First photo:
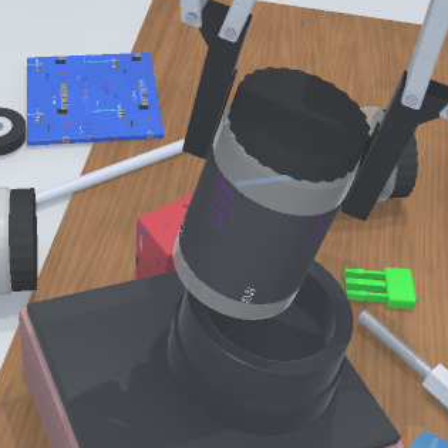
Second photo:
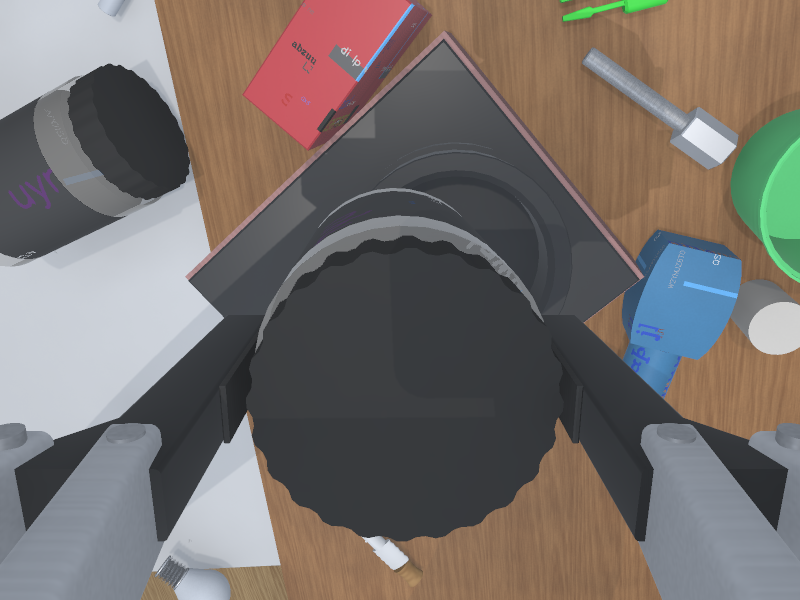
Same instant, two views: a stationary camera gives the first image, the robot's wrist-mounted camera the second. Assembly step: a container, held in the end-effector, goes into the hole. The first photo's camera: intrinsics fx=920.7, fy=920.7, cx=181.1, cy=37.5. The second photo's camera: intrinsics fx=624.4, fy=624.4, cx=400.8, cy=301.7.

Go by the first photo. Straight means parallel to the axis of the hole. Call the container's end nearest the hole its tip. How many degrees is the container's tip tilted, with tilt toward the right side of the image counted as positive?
-5°
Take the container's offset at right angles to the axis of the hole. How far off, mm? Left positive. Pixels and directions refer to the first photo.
19 mm
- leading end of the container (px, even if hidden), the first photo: (234, 269)
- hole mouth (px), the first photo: (270, 301)
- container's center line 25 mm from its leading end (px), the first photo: (251, 228)
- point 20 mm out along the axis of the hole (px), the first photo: (281, 268)
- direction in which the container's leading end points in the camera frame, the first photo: [-0.26, 0.80, 0.53]
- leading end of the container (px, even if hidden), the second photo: (394, 279)
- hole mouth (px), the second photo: (455, 270)
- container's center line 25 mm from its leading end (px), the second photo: (396, 301)
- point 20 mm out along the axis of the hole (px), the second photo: (457, 285)
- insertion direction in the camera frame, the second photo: [0.06, -0.27, 0.96]
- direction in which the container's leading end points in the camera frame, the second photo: [-0.03, -0.27, 0.96]
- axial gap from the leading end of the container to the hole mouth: 11 mm
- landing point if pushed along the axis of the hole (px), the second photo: (397, 271)
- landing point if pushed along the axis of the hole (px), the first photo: (228, 287)
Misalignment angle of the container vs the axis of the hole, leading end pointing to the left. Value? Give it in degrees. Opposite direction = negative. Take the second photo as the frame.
5
